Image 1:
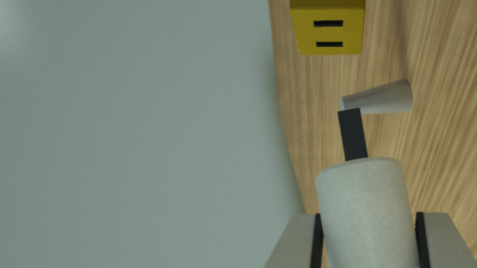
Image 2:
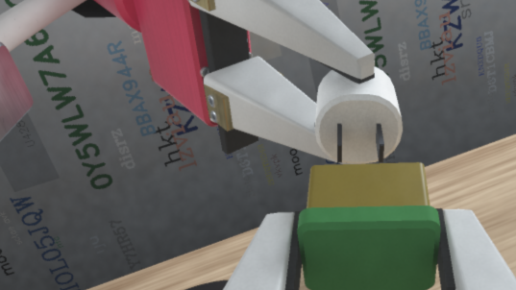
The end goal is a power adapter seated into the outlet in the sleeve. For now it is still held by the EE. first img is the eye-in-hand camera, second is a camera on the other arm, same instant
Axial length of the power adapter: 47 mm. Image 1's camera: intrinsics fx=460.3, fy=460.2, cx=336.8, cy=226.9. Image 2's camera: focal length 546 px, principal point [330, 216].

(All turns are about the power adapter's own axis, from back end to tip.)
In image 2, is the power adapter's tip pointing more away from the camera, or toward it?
Toward
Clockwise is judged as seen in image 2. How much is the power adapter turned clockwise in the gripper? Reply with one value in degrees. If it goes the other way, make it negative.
0
